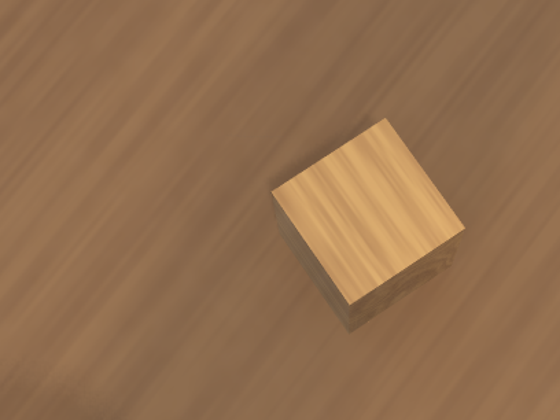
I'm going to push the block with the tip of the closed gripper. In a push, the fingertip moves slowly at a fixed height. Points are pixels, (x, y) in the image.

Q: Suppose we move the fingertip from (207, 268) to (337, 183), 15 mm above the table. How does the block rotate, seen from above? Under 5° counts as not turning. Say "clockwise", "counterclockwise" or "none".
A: clockwise
